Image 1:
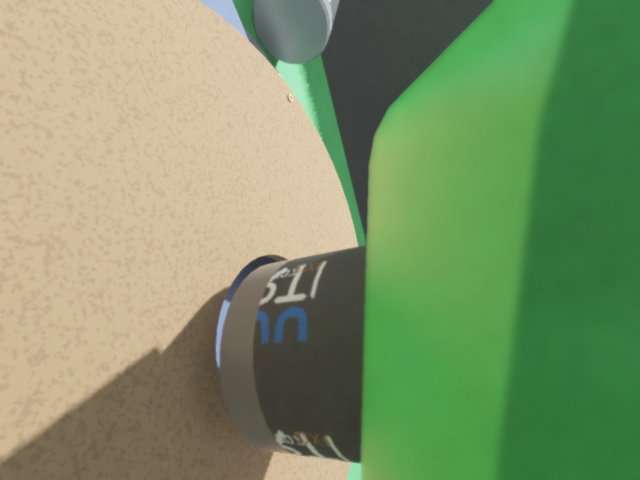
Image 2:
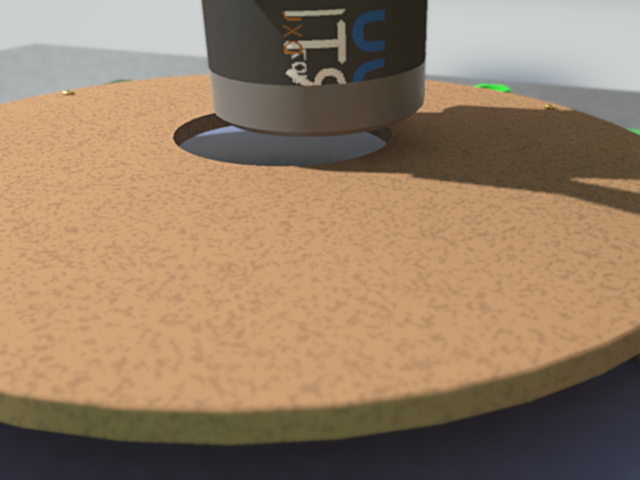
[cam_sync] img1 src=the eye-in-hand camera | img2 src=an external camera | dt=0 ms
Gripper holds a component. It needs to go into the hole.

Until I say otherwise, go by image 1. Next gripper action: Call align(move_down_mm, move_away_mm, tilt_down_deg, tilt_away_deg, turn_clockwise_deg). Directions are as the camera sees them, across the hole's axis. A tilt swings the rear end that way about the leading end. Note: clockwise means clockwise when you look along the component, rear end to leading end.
align(-5.1, 12.6, 3, 0, 0)
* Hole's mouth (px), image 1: (278, 335)
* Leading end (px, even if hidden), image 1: (279, 349)
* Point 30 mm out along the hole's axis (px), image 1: (342, 335)
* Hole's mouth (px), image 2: (283, 131)
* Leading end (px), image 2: (318, 106)
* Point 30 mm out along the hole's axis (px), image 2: (281, 35)
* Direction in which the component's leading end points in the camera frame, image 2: [0.04, 0.89, 0.45]
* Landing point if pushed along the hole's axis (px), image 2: (318, 137)
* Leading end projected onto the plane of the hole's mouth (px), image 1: (258, 348)

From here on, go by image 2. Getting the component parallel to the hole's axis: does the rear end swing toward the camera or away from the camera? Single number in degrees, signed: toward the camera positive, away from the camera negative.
-2

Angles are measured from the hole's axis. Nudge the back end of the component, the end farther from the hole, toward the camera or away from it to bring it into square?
Away from it
